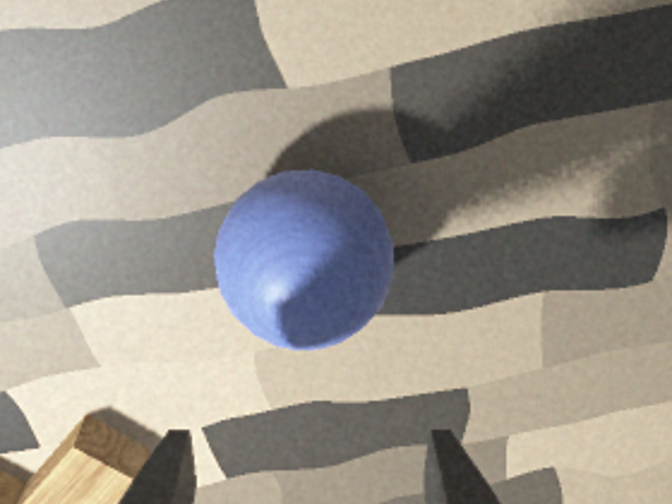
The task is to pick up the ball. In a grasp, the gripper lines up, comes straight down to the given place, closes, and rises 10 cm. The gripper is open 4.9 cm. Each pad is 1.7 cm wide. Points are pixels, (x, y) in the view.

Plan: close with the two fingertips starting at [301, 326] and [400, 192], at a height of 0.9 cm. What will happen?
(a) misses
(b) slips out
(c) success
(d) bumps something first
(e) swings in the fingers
c
